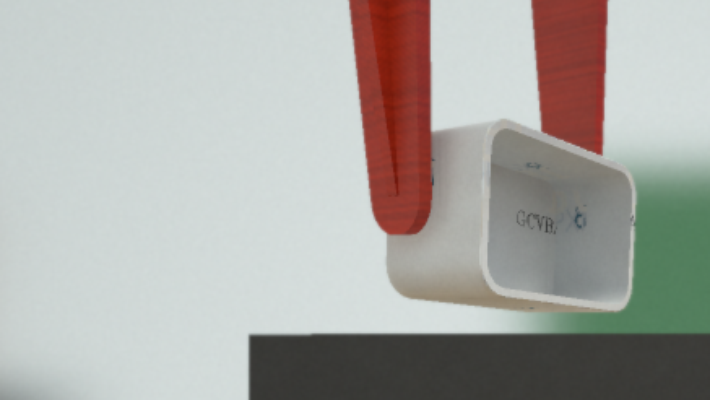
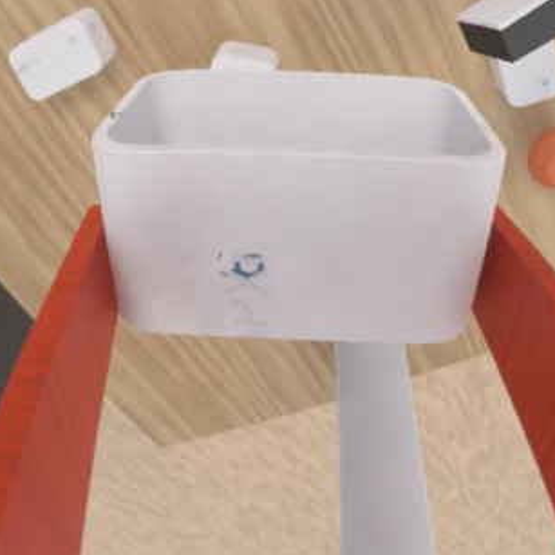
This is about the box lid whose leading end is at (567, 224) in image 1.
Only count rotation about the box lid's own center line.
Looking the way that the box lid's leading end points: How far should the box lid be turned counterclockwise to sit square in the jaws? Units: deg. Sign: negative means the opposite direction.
-6
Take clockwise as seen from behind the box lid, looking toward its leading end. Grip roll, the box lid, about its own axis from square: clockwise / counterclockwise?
Counterclockwise
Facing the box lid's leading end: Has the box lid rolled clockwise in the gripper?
Yes
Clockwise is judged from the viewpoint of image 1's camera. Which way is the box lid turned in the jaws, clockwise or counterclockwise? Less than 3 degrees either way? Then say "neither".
Clockwise
